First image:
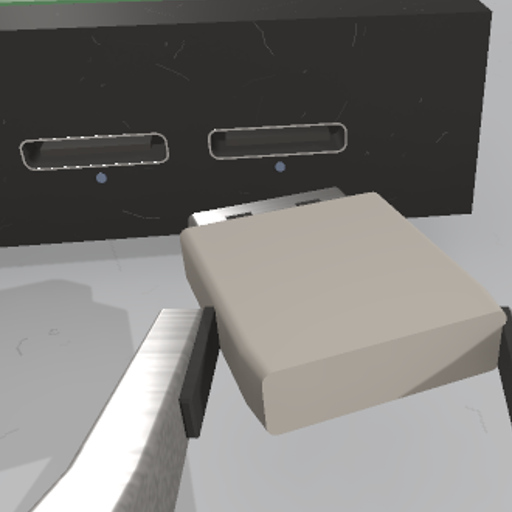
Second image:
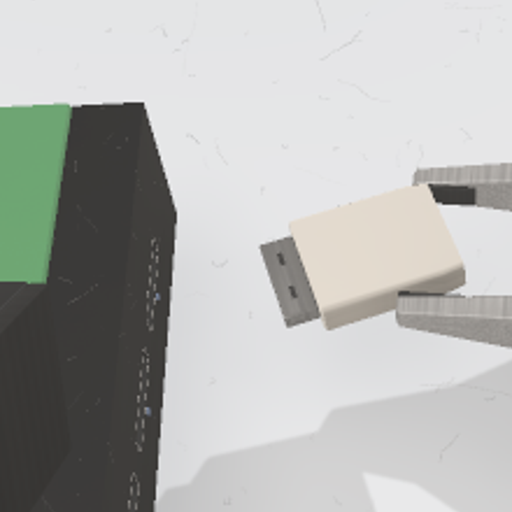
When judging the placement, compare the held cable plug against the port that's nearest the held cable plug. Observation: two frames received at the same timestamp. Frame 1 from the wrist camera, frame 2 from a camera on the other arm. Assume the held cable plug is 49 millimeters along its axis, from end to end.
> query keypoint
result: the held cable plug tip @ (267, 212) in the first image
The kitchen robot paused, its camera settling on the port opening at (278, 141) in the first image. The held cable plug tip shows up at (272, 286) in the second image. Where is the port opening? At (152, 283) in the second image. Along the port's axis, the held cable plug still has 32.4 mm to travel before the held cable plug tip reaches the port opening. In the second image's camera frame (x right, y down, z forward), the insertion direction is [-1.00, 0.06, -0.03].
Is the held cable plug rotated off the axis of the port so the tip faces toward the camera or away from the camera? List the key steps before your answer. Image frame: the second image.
If it were straight, the held cable plug would be seen about 83° from end-on
It's seen about 91° from end-on
Its back end leans 91 - 83 = 8° away from the camera, so its tip points toward the camera
Answer: Toward
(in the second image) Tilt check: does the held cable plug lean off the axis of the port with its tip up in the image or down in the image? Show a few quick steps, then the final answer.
Tip at (272, 286)
30 mm back along its center line: (379, 253)
If it were straight, that would be at (385, 279)
The difference has a component of 26.4 px up in the image
At about 3.74 px/mm, that's 26.4 / 3.74 = 7.1 mm
Its back end leans asin(7.1 / 30) = 14° that way, so its tip points down in the image
Answer: Down
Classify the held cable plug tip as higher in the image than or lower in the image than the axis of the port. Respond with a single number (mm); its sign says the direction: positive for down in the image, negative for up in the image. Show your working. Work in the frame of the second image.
Tip at (272, 286), port at (152, 283)
Gap along the axis ≈ 32.4 mm
Pushed straight in, it lands at (151, 293)
Its miss has a component of 9.6 px down in the image
Scale that way ≈ 3.76 px/mm
Offset = 9.6 / 3.76 = 2.6 mm
Answer: 2.6
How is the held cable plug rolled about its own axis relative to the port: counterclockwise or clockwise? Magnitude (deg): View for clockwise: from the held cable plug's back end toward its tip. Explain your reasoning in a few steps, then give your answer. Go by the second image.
Across its tip, its midline runs from (260, 249) to (286, 324)
Matched to the port, that would run from (260, 249) to (286, 324)
So it's rolled about 0°
Answer: 0 degrees
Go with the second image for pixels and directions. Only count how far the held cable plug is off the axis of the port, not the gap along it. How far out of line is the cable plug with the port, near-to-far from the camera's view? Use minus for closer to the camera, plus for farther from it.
-2.8 mm
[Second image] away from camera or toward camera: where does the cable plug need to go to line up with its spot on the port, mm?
away from camera, 2.8 mm
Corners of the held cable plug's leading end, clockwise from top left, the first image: (186, 214), (339, 185), (340, 211), (190, 241)
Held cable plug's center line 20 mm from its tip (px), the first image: (307, 264)
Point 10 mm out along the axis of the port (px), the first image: (281, 160)
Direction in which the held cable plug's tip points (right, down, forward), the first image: [-0.40, -0.50, 0.77]
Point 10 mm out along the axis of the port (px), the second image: (189, 281)
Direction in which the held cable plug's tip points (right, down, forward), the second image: [-0.94, 0.31, -0.14]
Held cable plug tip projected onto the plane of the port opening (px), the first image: (260, 139)
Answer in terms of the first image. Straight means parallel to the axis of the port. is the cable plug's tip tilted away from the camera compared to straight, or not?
yes
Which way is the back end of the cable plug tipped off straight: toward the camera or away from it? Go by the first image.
The back end is tipped toward the camera.
